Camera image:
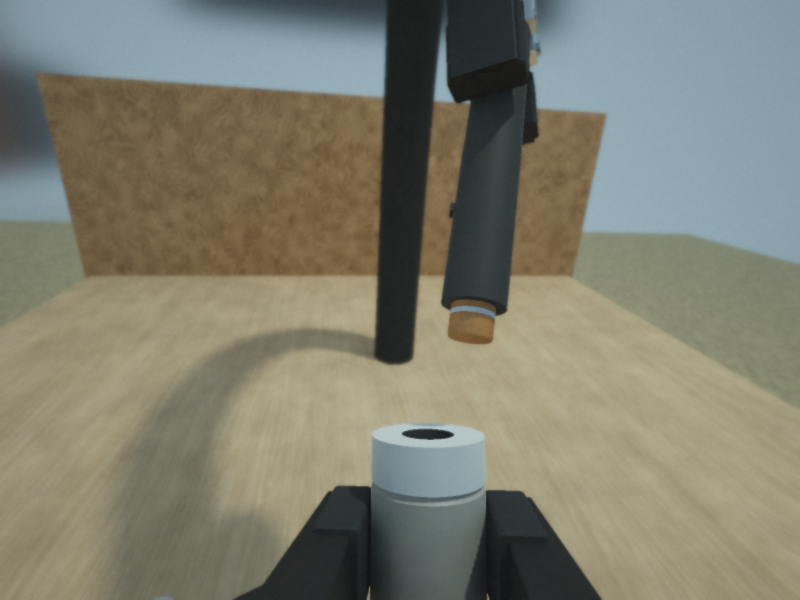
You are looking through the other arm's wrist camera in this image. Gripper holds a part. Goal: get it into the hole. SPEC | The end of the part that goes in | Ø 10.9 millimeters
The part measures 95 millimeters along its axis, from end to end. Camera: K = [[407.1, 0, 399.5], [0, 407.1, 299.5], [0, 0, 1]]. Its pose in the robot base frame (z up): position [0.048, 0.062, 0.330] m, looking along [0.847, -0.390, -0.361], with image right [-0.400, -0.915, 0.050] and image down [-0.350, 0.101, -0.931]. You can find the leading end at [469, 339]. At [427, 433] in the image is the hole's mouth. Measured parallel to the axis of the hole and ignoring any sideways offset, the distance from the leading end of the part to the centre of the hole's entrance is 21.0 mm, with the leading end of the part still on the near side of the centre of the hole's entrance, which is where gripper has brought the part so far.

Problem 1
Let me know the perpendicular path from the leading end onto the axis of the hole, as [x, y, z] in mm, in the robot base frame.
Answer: [0.4, 11.2, 1.7]
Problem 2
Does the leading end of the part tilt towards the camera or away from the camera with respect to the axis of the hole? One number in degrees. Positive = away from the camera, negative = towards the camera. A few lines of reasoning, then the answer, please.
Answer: If it were straight, the part would be seen about 91° from end-on
It's seen about 103° from end-on
Its back end leans 103 - 91 = 12° away from the camera, so its leading end points towards the camera
So: -12
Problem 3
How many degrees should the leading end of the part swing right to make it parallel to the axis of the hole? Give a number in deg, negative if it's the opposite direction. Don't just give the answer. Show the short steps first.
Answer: Leading end at [469, 339]
50 mm back along its center line: [490, 161]
If it were straight, that would be at [467, 140]
The difference has a component of 26.1 px right
At about 3.86 px/mm, that's 26.1 / 3.86 = 6.8 mm
Its back end leans asin(6.8 / 50) = 8° that way, so its leading end points left
So: 8
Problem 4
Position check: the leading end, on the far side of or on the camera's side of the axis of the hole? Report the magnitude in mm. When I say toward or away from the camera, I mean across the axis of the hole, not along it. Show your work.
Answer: Leading end at [469, 339], hole at [427, 433]
Gap along the axis ≈ 21.0 mm
Pushed straight in, it lands at [470, 429]
Its miss has a component of 5.3 px away from the camera
Scale that way ≈ 0.9 px/mm
Offset = 5.3 / 0.9 = 5.9 mm
So: far side, 5.9 mm
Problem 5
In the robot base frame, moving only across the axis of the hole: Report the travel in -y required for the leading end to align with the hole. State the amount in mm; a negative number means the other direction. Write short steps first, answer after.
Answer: Move right ≈ -9.7 mm, along [-0.50, -0.86, 0.10]
Move away from the camera ≈ -5.9 mm, along [0.75, -0.48, -0.46]
y: -9.7 × -0.86 + -5.9 × -0.48 = 11.2 mm
So: -11.2
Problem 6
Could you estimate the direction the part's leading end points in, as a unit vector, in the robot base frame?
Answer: [-0.51, 0.36, -0.78]
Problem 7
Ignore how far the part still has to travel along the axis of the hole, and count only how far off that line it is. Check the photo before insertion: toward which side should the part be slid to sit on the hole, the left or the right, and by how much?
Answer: The left, 9.7 mm
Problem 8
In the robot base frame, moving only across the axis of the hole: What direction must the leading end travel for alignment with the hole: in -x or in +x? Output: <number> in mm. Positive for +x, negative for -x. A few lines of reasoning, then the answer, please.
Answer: Move right ≈ -9.7 mm, along [-0.50, -0.86, 0.10]
Move away from the camera ≈ -5.9 mm, along [0.75, -0.48, -0.46]
x: -9.7 × -0.5 + -5.9 × 0.75 = 0.4 mm
So: 0.4
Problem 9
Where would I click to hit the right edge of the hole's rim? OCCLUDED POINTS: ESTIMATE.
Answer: [453, 434]
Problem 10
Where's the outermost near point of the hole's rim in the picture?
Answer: [426, 439]
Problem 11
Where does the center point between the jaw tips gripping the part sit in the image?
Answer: [497, 114]
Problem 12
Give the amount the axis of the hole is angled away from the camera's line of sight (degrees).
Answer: 78°
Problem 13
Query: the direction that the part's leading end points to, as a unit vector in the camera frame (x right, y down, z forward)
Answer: [-0.16, 0.94, -0.29]
